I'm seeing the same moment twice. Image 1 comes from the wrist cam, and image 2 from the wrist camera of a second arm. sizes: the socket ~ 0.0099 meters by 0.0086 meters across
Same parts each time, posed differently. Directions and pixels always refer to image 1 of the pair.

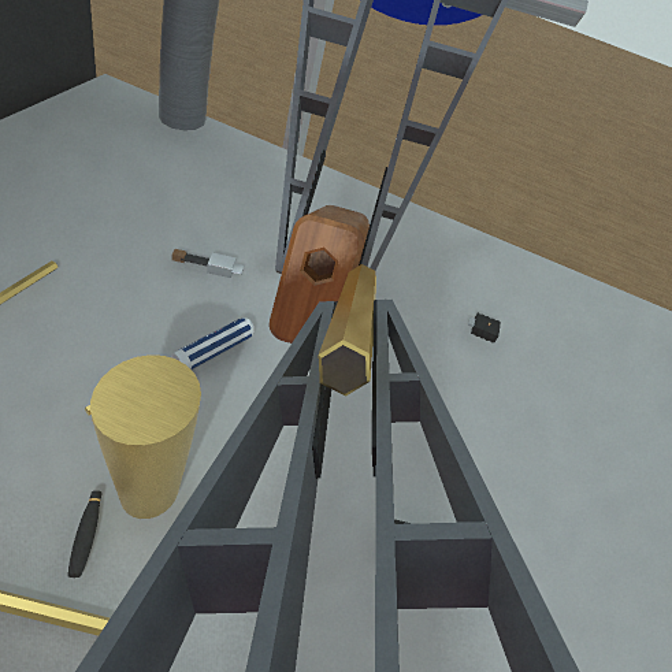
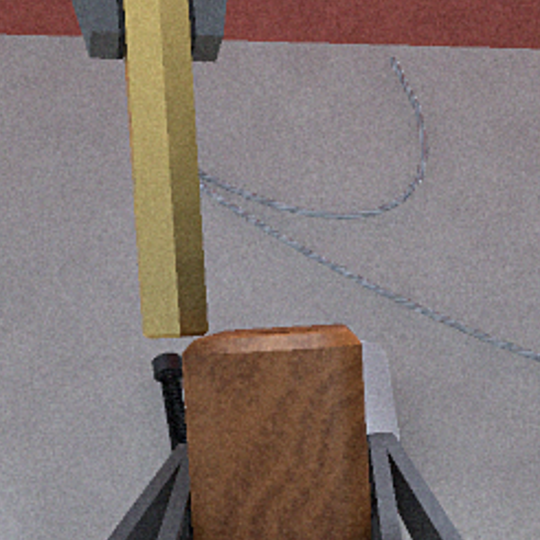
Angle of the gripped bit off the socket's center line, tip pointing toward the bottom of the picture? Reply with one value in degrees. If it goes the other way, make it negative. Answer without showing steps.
0.0
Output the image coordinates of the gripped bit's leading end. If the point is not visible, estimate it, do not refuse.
(362, 279)
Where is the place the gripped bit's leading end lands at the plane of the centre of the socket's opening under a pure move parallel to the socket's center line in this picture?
(362, 278)
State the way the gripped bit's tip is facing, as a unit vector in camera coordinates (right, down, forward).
[0.02, -0.12, 0.99]
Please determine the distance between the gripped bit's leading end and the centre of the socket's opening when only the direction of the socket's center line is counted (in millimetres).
0.1 mm

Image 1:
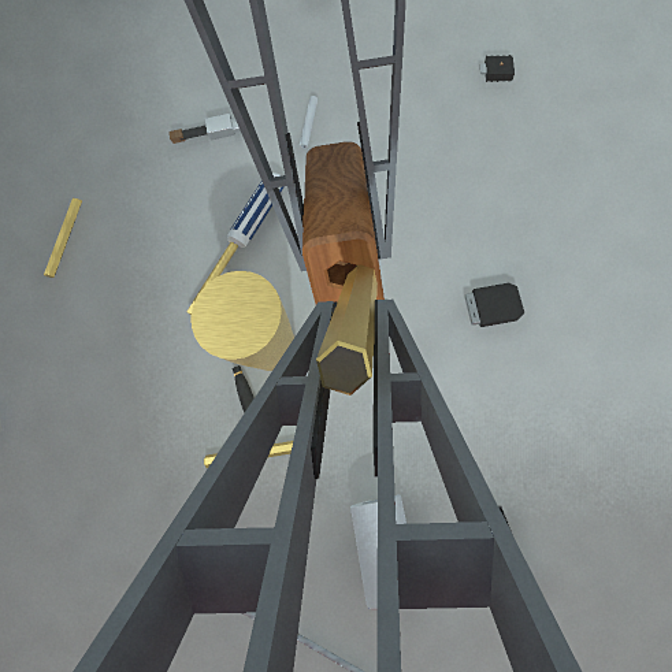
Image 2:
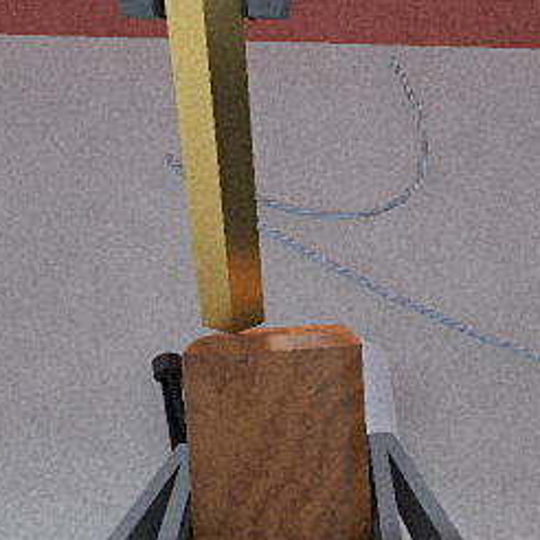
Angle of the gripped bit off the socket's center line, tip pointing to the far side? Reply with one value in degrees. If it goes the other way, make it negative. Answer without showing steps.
29.5
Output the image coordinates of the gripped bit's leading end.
(362, 279)
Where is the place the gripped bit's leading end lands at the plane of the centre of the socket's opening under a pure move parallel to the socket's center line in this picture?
(362, 274)
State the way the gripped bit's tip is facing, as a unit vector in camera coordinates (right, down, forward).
[0.02, -0.12, 0.99]
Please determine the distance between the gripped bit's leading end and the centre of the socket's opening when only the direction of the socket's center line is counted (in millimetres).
2.1 mm

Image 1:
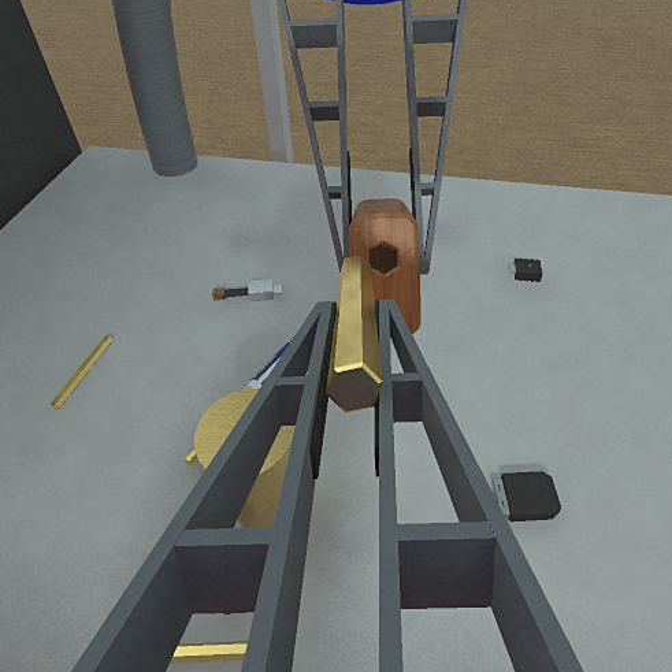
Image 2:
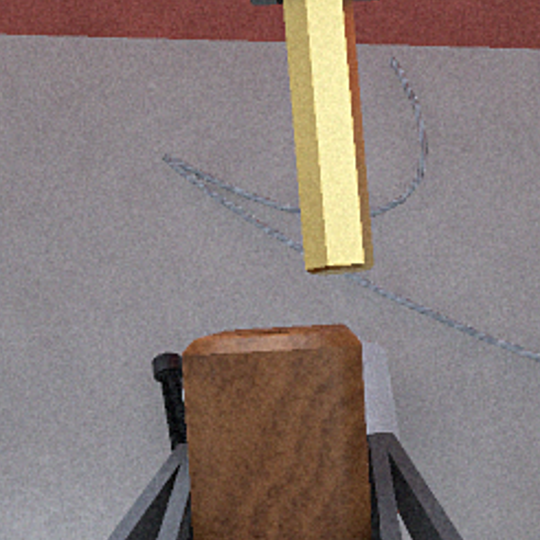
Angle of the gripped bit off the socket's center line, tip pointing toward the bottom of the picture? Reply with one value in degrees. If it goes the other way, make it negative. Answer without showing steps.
-3.0
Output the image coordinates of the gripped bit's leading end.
(355, 268)
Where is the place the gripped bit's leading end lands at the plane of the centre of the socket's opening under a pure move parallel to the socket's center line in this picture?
(356, 263)
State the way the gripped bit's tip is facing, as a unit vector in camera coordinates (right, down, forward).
[-0.03, -0.20, 0.98]
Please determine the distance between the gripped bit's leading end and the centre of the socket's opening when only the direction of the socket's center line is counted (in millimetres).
7.3 mm

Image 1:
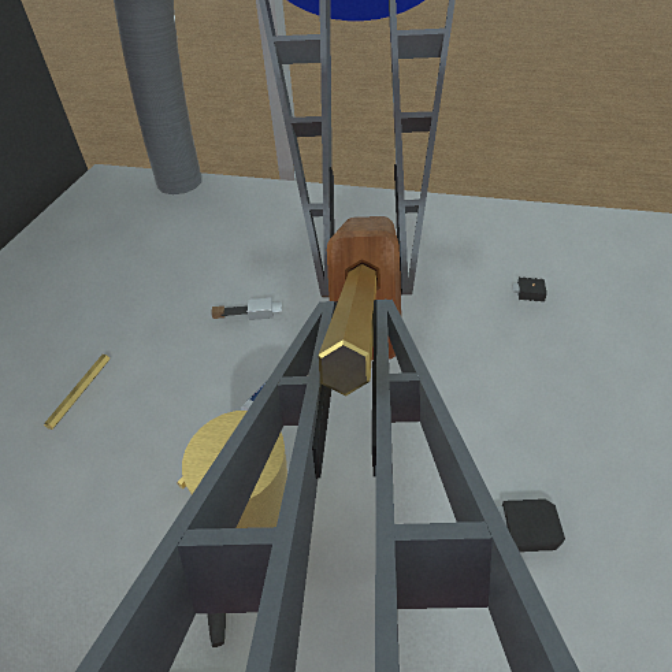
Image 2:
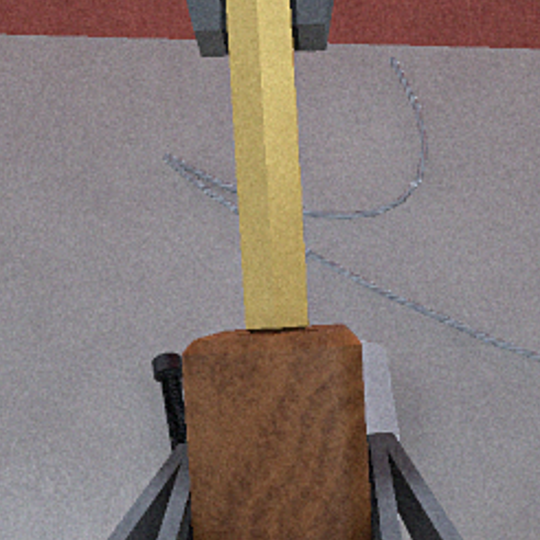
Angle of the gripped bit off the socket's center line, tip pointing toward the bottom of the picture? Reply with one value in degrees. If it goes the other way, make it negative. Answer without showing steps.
0.0
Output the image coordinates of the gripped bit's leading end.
(362, 279)
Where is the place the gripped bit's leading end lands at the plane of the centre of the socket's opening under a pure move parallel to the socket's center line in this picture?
(362, 278)
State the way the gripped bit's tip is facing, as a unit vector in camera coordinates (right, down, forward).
[0.02, -0.12, 0.99]
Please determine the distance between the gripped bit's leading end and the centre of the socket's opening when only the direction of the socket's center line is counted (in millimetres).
0.1 mm
